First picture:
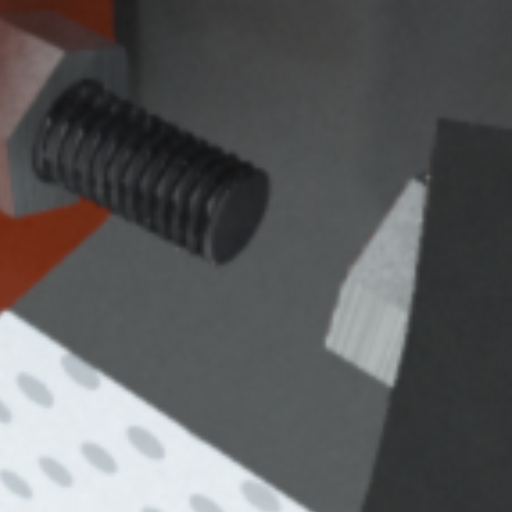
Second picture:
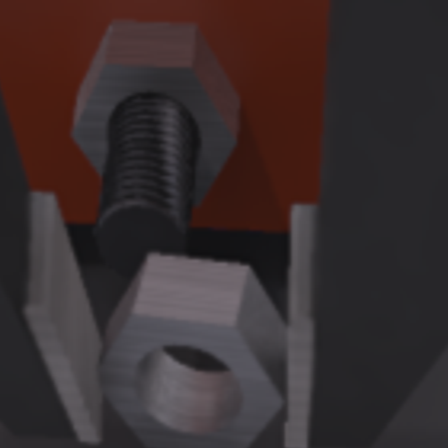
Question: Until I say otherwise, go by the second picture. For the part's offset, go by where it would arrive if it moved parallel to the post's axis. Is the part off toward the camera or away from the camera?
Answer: toward the camera
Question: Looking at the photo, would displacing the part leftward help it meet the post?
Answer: Yes
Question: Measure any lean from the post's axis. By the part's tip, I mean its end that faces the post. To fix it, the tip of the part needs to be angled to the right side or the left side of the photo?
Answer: It needs to be angled to the left side.
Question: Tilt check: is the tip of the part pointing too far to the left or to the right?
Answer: right
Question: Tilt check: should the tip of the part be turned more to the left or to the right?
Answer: left
